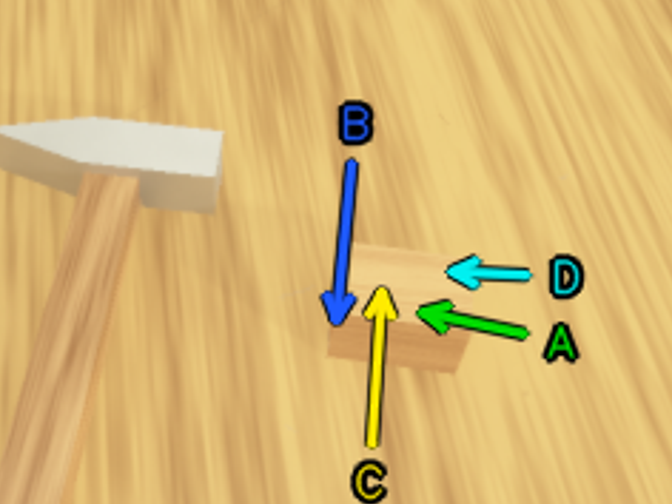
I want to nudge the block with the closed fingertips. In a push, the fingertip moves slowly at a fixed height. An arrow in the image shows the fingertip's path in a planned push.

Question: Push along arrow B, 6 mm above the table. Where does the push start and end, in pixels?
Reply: From [351, 163] to [336, 319]

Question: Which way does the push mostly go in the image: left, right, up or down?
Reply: down

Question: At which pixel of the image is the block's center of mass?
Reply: [398, 307]

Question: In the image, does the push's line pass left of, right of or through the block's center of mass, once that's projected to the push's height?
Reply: Left of it

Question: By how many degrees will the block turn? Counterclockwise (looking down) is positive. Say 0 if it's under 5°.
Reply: 66
